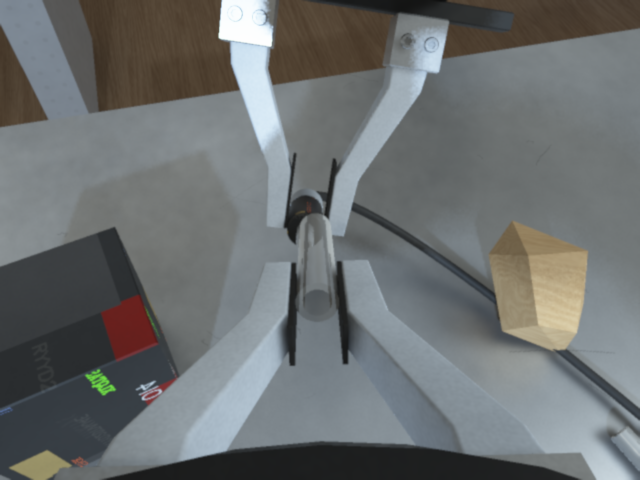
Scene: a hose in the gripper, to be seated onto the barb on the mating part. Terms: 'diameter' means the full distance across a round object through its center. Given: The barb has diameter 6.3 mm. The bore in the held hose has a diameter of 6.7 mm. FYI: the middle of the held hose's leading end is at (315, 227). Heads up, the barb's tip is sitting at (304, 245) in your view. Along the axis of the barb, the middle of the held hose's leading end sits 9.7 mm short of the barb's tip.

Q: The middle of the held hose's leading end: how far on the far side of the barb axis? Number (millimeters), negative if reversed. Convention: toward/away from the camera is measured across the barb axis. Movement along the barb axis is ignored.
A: -9.8

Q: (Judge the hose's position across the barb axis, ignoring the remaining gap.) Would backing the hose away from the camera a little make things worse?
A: No
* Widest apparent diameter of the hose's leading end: 31 px
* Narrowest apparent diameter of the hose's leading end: 29 px
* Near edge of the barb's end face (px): (304, 238)
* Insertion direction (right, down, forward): [-0.02, -0.35, 0.94]
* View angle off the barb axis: 21°
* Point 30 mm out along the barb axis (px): (303, 282)
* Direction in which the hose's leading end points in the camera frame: [-0.02, -0.35, 0.94]
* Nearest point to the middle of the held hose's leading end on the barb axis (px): (304, 256)
